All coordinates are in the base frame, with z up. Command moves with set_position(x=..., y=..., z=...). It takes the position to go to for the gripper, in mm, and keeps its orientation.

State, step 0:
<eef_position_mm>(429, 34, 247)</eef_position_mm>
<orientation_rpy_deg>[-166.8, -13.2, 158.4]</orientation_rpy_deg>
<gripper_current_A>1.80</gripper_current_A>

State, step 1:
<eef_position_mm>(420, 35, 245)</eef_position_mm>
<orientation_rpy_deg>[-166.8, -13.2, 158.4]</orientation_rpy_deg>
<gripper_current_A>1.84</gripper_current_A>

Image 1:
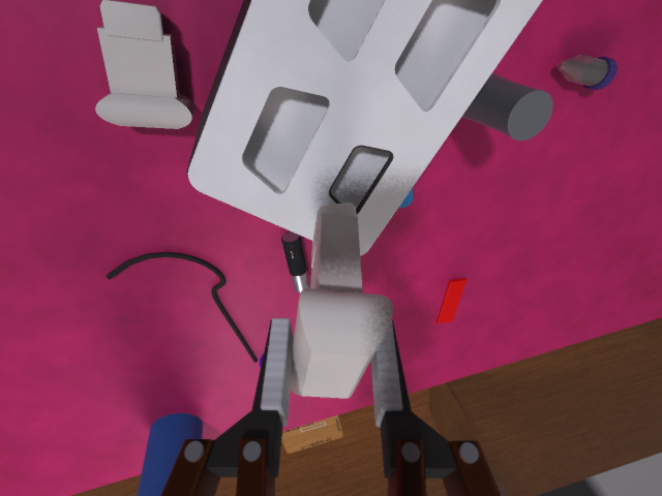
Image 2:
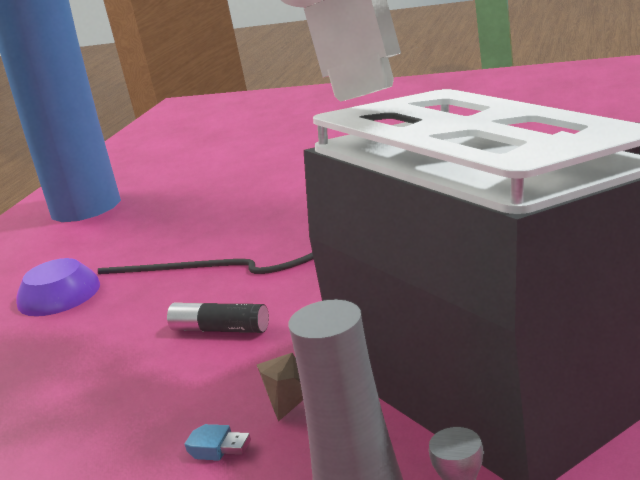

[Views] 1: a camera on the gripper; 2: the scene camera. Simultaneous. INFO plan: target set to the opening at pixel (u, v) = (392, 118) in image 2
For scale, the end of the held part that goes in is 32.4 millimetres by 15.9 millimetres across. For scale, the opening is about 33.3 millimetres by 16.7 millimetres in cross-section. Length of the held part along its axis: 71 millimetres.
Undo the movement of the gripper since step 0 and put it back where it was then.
set_position(x=429, y=34, z=247)
